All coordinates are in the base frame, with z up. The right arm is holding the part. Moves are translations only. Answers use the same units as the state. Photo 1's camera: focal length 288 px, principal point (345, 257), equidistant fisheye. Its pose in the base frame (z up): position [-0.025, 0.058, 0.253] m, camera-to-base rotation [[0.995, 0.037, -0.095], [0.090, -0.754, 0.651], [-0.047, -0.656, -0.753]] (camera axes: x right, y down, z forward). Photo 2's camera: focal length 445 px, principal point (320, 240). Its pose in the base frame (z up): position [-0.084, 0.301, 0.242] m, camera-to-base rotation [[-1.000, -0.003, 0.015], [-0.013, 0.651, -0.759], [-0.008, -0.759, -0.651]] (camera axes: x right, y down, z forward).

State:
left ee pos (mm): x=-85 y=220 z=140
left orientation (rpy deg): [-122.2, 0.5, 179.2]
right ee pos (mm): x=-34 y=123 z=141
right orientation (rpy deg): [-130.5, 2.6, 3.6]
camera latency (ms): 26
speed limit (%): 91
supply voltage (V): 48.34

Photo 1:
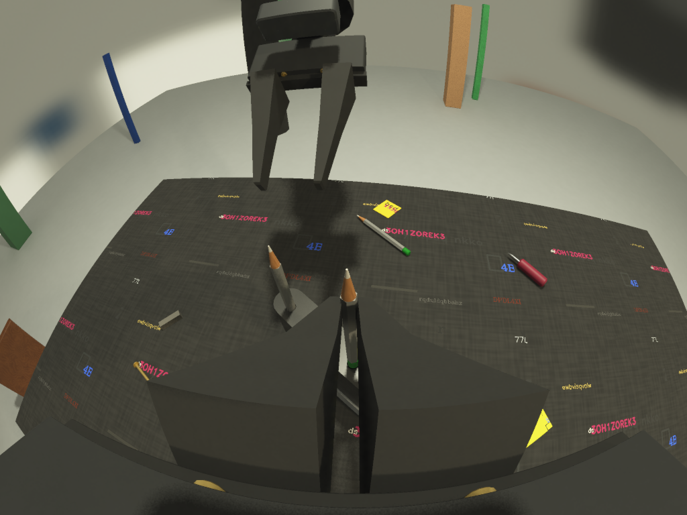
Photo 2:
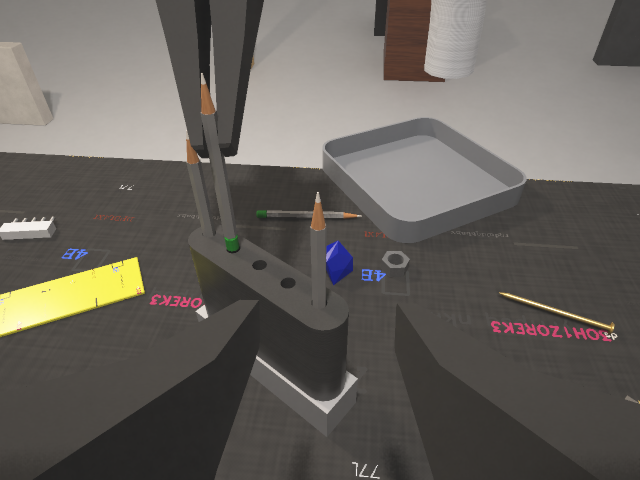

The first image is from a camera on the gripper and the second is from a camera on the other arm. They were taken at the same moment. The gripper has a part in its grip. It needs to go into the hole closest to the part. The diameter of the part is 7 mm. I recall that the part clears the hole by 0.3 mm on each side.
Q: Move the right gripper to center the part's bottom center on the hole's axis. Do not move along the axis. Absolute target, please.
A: x=-34 y=123 z=141
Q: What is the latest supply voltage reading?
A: 48.34 V
